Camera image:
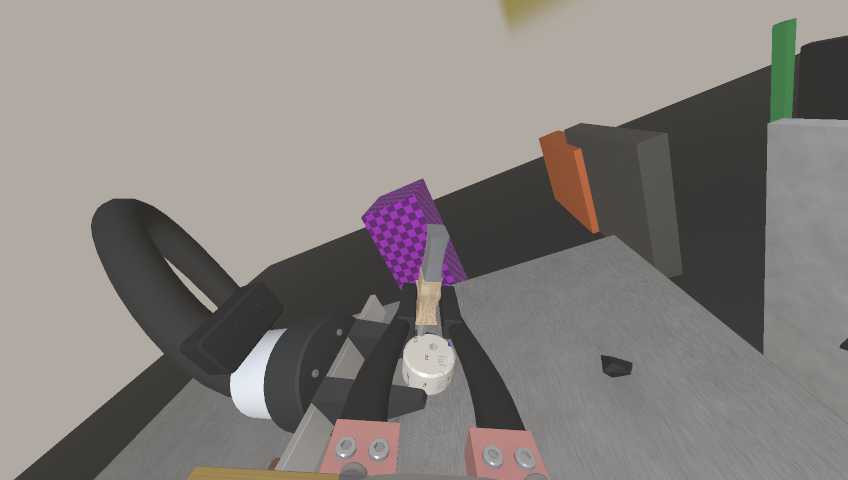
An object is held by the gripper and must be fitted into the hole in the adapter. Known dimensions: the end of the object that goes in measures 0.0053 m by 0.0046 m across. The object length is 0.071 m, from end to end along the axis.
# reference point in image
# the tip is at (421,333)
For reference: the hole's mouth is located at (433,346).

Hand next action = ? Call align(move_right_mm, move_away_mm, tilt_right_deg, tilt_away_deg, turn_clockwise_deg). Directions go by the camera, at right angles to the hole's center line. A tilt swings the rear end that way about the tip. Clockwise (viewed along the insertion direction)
align(8.8, 2.2, -2, -1, 8)
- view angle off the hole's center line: 41°
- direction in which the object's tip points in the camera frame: [-0.12, 0.87, 0.47]
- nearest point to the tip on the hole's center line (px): (435,332)
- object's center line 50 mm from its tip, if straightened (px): (428,266)
